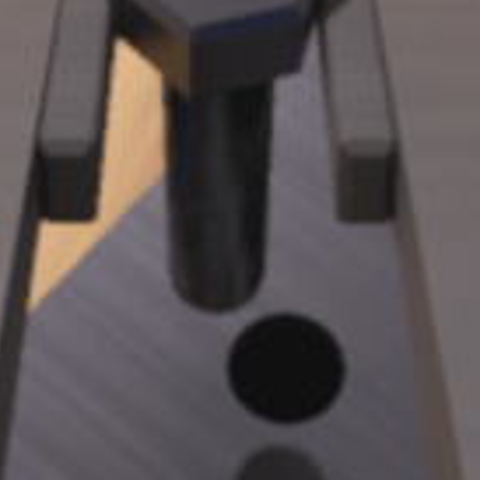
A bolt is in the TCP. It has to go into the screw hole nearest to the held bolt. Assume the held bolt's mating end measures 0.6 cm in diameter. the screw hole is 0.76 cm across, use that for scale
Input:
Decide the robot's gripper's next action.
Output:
Swing the bolt's top 2° toward the camera, pivoting on its lower end. Move the bolt 4.4 mm right and 2.7 mm toward the camera. Then slide it straight in.
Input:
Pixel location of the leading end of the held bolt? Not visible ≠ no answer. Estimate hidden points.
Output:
(216, 272)
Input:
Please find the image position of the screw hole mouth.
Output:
(286, 367)
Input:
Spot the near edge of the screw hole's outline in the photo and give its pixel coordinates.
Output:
(285, 425)
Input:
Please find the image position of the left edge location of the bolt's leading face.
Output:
(168, 270)
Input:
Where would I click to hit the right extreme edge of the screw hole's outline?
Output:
(346, 369)
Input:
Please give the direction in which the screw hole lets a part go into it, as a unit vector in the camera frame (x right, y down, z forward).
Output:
[0.01, 0.52, 0.86]
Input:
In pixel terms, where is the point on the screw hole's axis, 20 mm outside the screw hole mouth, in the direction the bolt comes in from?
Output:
(294, 229)
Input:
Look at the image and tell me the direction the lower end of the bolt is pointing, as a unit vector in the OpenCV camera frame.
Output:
[0.00, 0.55, 0.83]
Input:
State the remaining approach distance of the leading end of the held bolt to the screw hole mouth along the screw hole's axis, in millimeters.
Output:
8.3 mm
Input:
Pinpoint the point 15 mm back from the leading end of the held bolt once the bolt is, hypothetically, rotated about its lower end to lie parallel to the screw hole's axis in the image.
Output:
(214, 154)
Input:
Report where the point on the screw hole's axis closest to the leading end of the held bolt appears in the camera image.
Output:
(289, 315)
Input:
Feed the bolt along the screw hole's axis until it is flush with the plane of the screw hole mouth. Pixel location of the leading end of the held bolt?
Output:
(217, 326)
